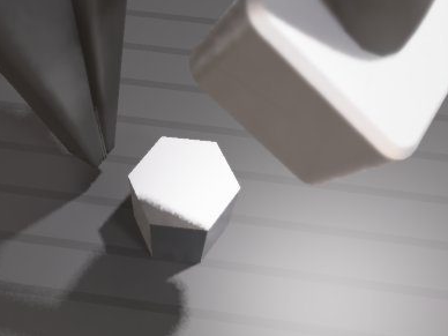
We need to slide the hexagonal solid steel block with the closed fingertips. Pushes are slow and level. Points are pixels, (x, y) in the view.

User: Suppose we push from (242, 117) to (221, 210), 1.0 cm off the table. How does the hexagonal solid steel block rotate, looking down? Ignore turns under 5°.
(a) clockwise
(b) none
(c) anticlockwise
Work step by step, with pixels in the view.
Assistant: In the view, it goes mostly down.
The center of mass is at (182, 203). Projected to the push's height, it's at (181, 211).
The push's line passes right of the center of mass.
Pushing down, right of the center of mass, turns it clockwise.
Answer: a
